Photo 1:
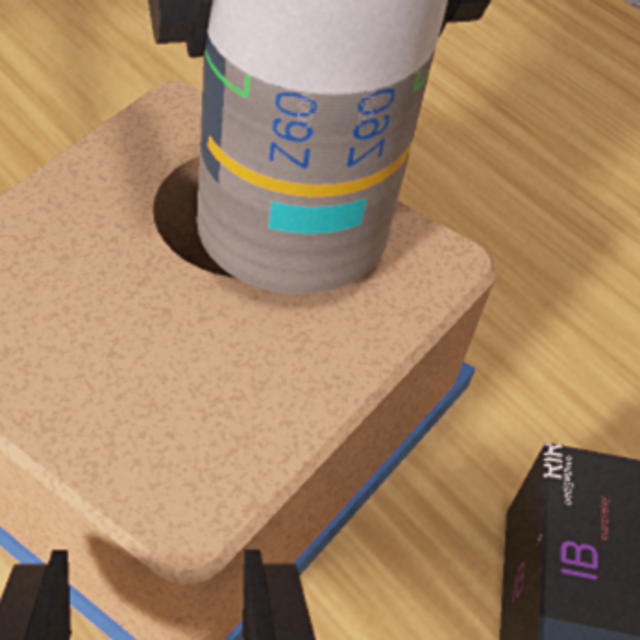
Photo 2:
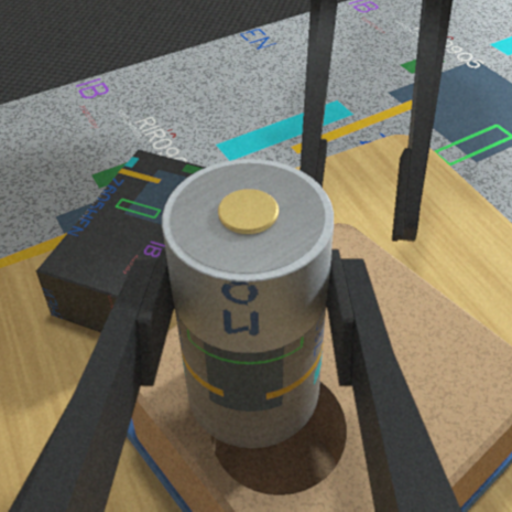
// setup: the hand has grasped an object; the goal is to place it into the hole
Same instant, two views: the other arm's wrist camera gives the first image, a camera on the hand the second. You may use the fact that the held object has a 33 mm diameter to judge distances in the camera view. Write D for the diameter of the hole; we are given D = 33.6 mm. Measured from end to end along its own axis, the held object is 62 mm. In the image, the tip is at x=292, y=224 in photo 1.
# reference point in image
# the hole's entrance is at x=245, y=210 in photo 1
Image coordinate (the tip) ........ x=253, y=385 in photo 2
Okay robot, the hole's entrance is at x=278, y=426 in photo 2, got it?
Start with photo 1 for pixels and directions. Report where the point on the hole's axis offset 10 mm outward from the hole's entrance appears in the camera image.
x=249, y=166
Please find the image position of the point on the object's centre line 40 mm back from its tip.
x=322, y=13
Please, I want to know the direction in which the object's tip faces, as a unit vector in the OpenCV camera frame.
[-0.02, 0.56, 0.83]
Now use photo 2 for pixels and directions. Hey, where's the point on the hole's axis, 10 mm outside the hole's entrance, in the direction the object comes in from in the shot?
x=279, y=405
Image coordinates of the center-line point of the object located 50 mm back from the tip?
x=249, y=251
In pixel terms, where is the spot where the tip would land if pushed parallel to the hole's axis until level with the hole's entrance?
x=253, y=394
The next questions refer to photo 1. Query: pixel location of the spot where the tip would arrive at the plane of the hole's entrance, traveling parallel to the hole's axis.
x=290, y=241
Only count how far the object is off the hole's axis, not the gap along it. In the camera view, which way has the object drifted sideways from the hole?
To the right
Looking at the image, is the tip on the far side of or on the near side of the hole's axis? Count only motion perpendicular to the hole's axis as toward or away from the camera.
near side
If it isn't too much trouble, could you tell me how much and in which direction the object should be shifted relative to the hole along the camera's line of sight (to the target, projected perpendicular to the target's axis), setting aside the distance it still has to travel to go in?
6.7 mm away from the camera
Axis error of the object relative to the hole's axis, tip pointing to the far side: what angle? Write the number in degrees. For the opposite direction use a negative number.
-0.2
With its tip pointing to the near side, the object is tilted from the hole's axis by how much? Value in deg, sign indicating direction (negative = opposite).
0.2
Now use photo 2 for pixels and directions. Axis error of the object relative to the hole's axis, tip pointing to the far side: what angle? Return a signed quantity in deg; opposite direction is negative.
0.2
